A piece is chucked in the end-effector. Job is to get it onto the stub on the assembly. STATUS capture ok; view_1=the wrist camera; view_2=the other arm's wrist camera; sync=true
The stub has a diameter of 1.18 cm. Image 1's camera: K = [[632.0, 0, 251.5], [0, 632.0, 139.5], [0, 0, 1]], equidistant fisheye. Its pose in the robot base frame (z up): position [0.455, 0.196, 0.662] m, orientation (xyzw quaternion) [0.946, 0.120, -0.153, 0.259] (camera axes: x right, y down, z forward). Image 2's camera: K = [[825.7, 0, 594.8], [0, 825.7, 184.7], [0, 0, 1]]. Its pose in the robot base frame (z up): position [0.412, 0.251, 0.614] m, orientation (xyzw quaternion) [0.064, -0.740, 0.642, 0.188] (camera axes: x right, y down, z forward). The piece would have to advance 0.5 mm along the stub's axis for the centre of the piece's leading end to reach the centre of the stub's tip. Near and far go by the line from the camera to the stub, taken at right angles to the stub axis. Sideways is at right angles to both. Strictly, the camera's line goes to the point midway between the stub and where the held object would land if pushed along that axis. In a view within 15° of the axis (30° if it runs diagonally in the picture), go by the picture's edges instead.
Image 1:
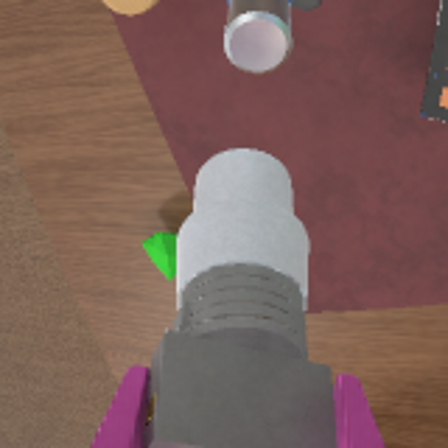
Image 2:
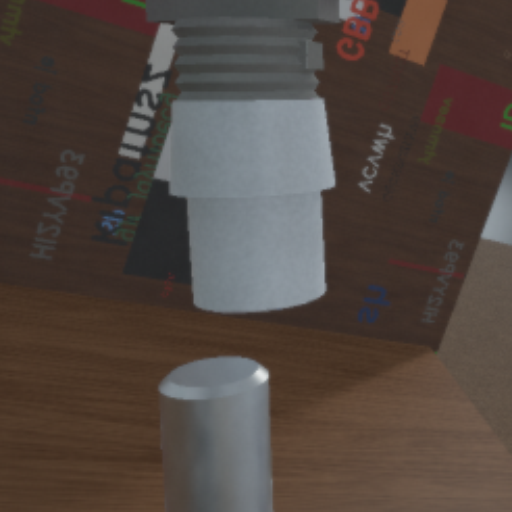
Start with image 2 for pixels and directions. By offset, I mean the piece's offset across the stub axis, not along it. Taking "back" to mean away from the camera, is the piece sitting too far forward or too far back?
too far back
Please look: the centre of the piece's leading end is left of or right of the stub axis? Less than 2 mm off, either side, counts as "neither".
Right
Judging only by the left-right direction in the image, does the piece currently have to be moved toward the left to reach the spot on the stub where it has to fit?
Yes
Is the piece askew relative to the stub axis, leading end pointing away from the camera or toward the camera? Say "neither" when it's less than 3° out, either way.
neither
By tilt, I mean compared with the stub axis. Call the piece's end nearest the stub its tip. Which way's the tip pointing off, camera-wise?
Toward the camera.
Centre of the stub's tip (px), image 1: (258, 45)
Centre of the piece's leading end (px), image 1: (243, 186)
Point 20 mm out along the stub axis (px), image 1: (256, 104)
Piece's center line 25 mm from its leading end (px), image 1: (242, 282)
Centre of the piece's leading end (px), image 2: (261, 297)
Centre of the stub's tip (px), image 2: (214, 371)
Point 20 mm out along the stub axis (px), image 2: (207, 204)
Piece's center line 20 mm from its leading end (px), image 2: (254, 166)
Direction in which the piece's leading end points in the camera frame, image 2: [0.01, 0.99, 0.12]
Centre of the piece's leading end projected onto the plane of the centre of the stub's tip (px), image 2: (261, 300)
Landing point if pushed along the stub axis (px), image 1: (243, 184)
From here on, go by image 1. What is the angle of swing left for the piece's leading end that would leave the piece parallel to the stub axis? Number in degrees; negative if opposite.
-1
